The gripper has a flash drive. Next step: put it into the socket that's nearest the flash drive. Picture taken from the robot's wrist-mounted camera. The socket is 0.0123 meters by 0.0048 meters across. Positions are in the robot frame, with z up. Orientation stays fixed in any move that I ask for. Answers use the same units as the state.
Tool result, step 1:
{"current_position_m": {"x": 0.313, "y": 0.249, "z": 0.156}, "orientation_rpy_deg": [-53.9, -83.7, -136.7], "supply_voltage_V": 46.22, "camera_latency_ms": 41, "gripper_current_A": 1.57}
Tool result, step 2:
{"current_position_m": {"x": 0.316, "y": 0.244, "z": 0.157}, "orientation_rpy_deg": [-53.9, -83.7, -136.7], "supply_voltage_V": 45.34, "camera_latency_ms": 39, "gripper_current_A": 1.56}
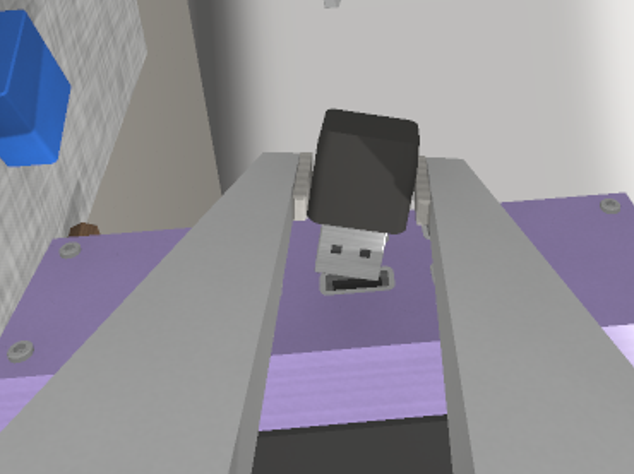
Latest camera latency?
39 ms

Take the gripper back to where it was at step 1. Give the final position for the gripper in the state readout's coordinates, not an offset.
{"x": 0.313, "y": 0.249, "z": 0.156}
